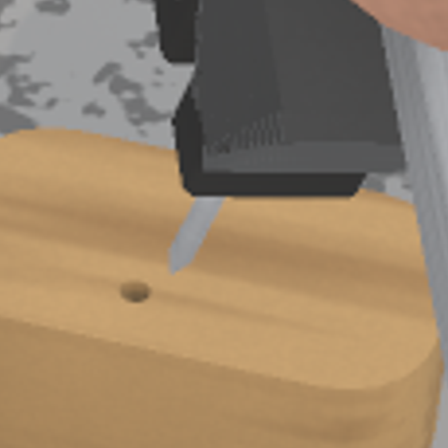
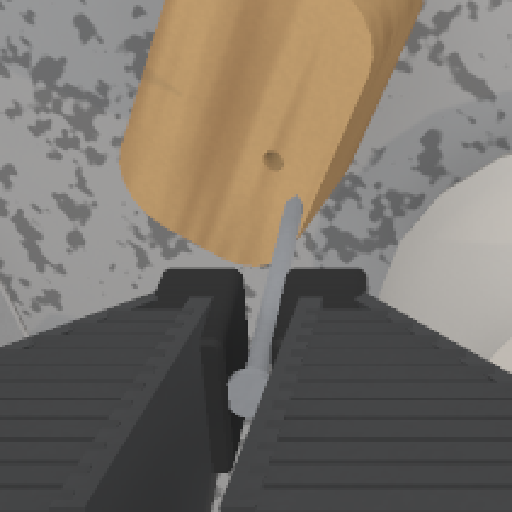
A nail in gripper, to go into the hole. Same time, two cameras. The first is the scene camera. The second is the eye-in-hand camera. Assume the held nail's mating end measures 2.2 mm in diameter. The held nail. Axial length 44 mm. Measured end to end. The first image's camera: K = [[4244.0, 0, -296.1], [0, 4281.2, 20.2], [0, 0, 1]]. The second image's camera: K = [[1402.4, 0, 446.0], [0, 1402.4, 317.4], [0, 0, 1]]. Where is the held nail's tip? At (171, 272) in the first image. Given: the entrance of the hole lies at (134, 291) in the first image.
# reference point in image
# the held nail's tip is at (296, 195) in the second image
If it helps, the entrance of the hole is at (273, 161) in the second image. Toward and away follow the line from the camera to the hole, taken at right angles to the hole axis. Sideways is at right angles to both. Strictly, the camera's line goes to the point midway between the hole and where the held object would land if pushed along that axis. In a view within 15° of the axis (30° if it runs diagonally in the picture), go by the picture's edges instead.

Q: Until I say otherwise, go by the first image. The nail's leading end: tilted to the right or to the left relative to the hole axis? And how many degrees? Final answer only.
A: 12 degrees left
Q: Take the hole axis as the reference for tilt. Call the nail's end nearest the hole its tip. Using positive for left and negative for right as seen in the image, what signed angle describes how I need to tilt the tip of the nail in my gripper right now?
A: -12°
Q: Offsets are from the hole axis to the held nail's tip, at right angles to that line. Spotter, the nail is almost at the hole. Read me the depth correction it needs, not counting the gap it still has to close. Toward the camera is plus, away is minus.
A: -6 mm
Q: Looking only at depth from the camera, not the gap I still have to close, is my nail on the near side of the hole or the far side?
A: It's on the near side.
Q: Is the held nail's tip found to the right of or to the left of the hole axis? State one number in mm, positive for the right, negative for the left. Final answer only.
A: 3
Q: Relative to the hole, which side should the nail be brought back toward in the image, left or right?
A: Left
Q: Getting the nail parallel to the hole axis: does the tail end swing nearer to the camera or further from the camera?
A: further
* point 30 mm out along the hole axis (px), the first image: (150, 33)
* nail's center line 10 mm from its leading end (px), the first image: (201, 215)
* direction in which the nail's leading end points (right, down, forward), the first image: [-0.16, 0.53, 0.84]
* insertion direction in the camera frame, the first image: [0.02, 0.76, 0.65]
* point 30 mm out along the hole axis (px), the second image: (161, 300)
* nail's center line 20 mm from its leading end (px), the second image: (279, 273)
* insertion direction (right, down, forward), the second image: [0.31, -0.59, 0.75]
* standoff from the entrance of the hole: 9 mm
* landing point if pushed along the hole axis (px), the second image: (324, 158)
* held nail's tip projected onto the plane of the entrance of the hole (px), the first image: (166, 345)
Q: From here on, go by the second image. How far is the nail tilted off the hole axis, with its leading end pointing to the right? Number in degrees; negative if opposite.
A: -9
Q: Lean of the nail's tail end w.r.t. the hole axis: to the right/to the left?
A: right
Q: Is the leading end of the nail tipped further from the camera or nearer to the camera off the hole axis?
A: further
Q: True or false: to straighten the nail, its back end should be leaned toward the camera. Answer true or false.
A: false
